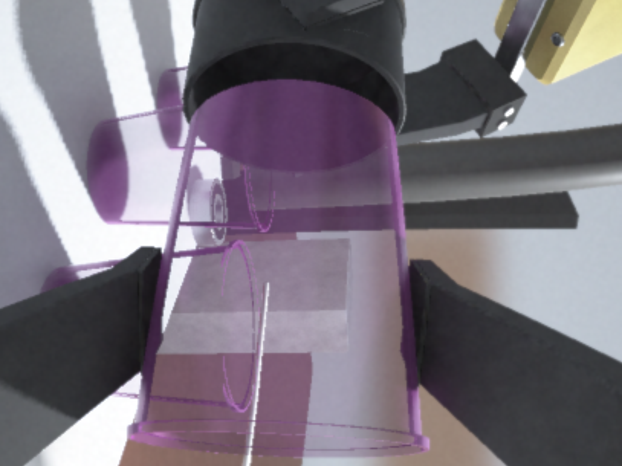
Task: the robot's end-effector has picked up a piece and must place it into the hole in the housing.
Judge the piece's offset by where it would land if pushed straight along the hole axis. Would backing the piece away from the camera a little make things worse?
No
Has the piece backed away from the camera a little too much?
No
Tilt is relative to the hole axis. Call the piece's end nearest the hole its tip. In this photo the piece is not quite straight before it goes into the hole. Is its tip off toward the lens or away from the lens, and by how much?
Toward the lens, 5°
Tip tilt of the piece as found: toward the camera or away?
As found, the tip is tilted 5° toward the camera.
